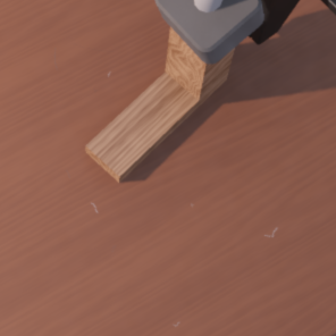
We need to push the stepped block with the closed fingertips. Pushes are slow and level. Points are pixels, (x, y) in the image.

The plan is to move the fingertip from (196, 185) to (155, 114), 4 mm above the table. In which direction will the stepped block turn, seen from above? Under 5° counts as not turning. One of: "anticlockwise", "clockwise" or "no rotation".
clockwise
